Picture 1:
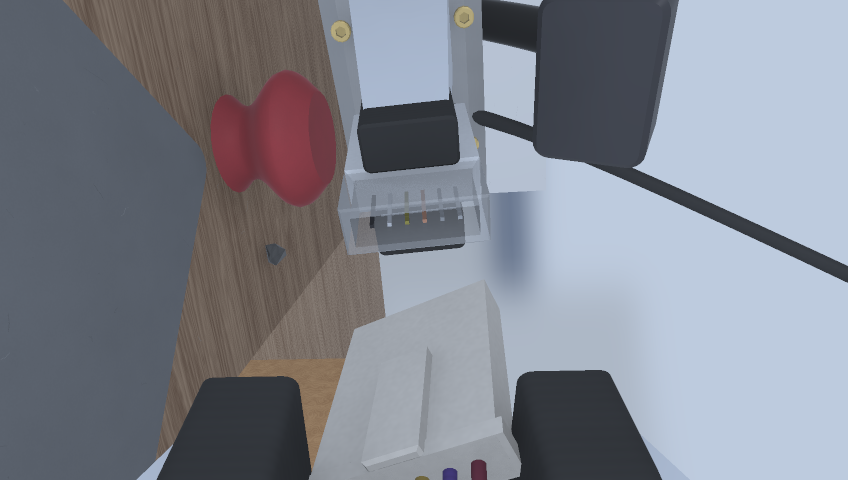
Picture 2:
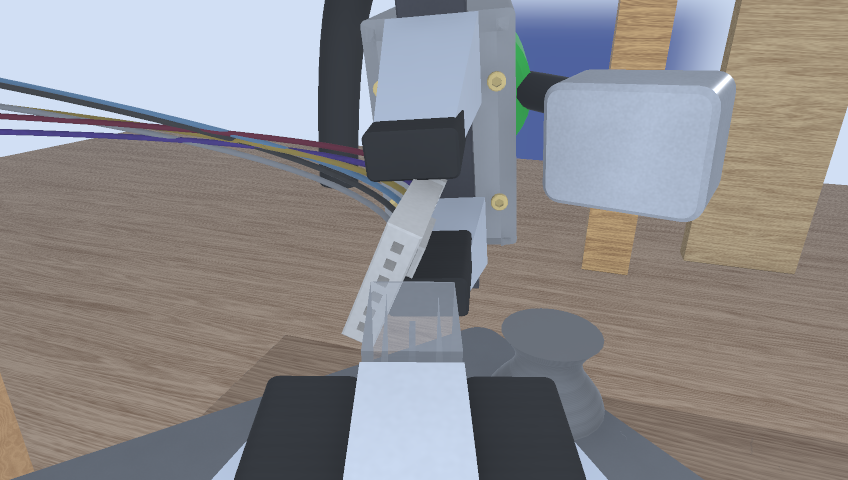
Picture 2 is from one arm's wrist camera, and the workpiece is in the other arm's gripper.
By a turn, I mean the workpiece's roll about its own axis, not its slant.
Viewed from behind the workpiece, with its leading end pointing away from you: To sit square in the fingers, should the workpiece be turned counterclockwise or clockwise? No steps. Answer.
Clockwise
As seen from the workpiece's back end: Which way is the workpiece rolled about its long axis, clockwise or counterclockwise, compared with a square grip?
Counterclockwise
